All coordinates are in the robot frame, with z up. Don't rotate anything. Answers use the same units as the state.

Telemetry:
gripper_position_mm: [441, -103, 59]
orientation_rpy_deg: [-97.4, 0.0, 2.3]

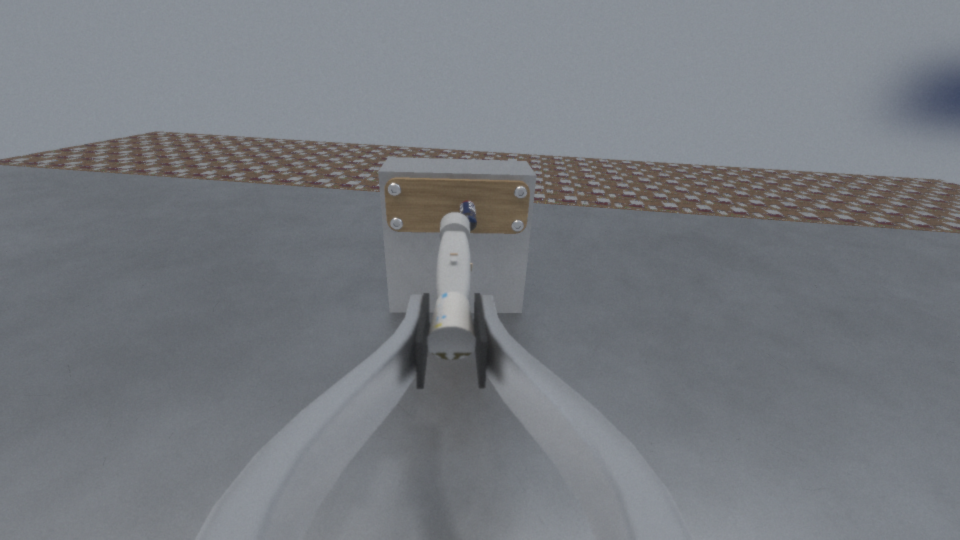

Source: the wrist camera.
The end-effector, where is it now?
[441, -103, 59]
